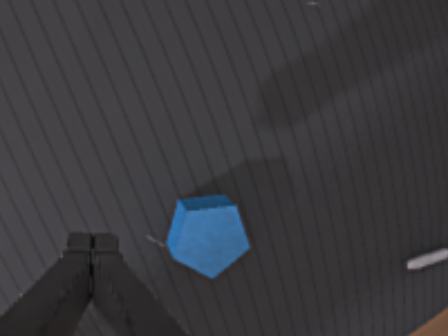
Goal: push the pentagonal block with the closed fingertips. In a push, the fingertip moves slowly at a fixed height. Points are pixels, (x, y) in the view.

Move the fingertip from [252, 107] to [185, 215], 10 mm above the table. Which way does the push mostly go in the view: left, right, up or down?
down

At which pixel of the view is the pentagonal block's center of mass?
[207, 233]

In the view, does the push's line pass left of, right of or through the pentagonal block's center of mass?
Left of it

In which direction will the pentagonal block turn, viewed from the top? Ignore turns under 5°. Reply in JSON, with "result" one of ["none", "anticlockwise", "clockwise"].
{"result": "anticlockwise"}
